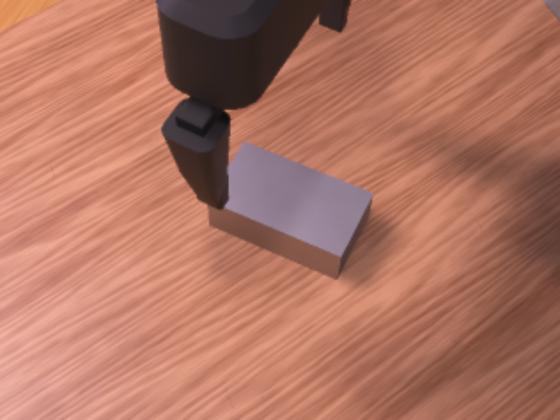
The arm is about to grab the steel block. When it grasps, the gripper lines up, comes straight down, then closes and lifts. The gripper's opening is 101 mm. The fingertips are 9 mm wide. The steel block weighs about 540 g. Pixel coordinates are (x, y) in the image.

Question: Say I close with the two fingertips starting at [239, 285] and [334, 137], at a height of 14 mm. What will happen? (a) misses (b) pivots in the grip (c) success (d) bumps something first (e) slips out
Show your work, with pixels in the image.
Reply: Way in: clear.
The fingers overlap it by 9 mm from their tips.
Width at the pads: 40 mm
Once gripped, the pads press on it head-on.
Weight: about 540 g
Center of mass: [289, 209], 1 mm horizontally from the middle of where it's gripped
The pads can hold that.
Answer: c
